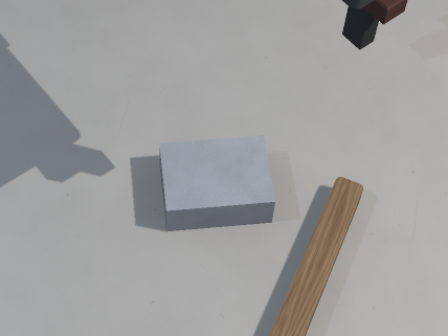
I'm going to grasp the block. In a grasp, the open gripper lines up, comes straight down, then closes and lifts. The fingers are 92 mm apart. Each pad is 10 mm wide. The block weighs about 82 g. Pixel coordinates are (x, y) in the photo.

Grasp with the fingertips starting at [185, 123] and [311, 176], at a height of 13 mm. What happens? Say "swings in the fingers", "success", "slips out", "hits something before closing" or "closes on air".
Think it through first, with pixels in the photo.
Way in: clear.
The fingers overlap it by 13 mm from their tips.
They meet a corner or a slope.
That's too steep for friction to hold.
Answer: slips out
